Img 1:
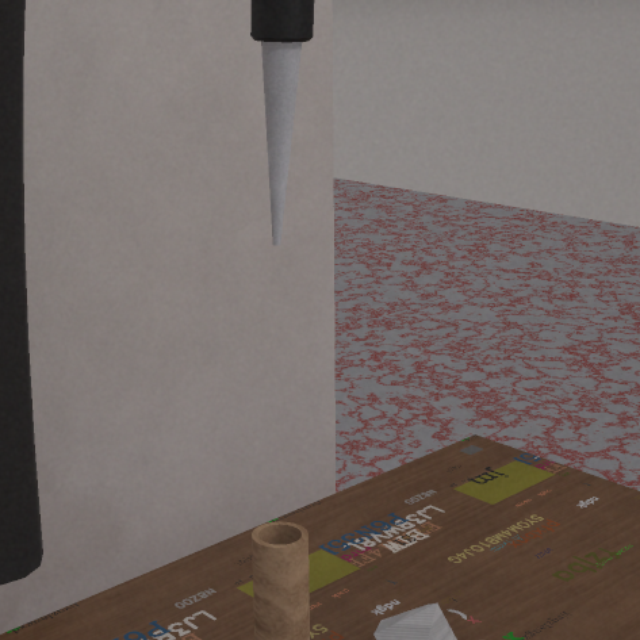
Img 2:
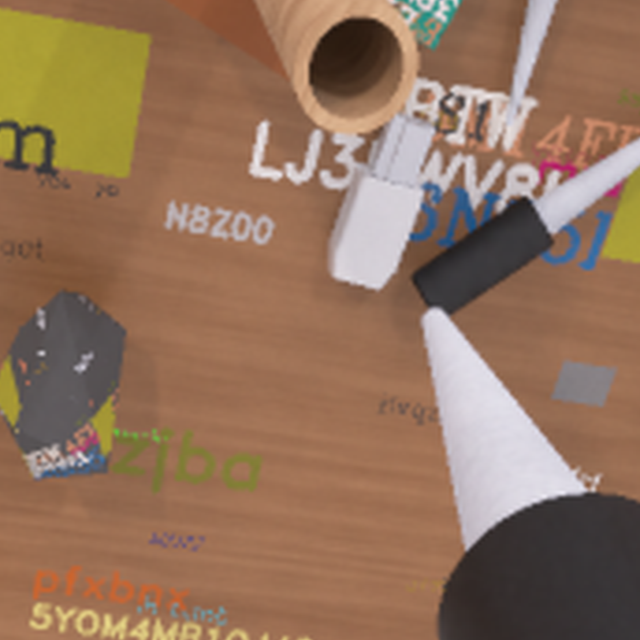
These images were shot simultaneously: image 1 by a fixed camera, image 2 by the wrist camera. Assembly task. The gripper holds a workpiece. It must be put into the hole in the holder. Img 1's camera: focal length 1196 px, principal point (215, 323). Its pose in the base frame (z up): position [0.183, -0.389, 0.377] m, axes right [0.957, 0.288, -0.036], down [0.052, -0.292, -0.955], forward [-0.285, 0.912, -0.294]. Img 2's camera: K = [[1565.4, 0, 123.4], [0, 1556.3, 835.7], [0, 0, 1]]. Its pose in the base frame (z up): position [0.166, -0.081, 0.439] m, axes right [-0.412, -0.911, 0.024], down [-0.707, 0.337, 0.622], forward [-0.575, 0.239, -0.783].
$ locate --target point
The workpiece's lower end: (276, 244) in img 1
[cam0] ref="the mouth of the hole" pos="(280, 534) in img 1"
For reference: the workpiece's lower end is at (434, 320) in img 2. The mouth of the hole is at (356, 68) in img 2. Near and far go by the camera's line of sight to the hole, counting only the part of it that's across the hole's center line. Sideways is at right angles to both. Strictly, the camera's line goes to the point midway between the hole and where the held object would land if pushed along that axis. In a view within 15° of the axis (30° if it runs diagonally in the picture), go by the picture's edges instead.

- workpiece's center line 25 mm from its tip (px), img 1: (279, 150)
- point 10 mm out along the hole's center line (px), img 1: (279, 502)
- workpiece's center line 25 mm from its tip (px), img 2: (484, 429)
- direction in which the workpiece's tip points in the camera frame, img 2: [0.01, -0.60, 0.80]
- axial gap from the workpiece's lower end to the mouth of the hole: 83 mm
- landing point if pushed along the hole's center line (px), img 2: (319, 90)
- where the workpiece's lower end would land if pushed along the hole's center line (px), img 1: (282, 526)
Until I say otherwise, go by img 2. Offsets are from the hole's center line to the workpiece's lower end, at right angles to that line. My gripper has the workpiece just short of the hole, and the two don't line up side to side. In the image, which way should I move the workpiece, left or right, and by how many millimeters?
Right, 5 mm
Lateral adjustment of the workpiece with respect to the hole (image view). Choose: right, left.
Right
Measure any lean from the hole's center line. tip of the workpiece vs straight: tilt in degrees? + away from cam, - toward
+2.6°
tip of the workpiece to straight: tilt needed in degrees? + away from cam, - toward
-2.6°
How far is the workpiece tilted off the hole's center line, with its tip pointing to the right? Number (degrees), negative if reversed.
0.5
